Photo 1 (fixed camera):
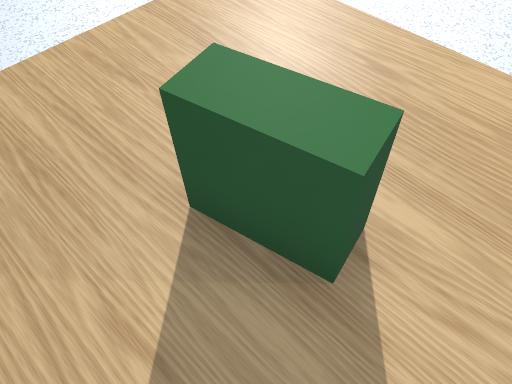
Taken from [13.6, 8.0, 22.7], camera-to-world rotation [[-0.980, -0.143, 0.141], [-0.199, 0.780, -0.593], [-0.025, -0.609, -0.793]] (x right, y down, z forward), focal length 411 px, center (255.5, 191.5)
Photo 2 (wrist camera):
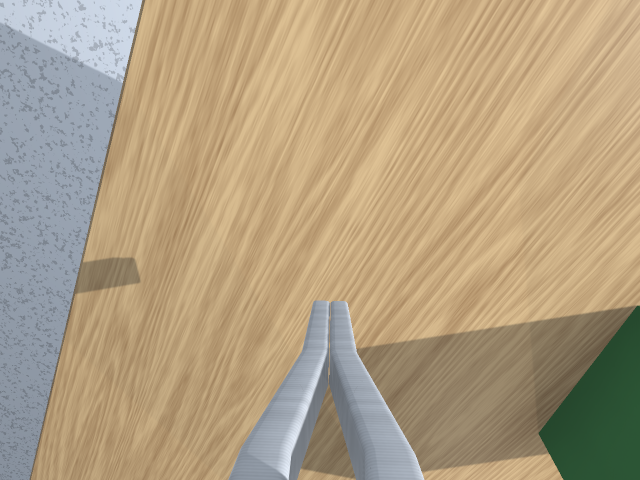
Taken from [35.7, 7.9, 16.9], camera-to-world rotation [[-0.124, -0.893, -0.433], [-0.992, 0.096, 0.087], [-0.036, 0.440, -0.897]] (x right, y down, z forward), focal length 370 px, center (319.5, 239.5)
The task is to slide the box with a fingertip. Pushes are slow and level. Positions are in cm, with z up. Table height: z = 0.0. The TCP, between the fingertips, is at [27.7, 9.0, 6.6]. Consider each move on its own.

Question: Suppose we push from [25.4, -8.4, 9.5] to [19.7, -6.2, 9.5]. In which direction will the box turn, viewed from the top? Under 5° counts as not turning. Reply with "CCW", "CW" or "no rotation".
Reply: CCW

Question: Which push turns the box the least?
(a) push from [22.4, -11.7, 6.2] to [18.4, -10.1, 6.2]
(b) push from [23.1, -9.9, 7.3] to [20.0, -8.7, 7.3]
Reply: (b)

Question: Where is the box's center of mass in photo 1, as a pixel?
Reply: [275, 168]
